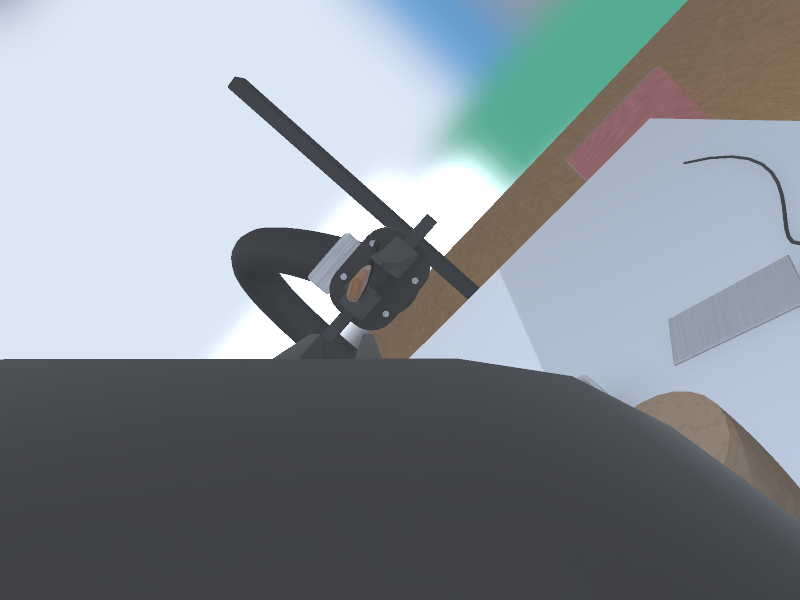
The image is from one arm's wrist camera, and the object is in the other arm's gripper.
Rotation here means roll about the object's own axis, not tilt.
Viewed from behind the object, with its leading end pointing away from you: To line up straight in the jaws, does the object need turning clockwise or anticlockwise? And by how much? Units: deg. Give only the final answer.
25° anticlockwise

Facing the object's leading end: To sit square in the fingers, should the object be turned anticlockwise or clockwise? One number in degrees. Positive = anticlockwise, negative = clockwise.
-25

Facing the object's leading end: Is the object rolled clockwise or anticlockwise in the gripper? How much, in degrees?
25° anticlockwise
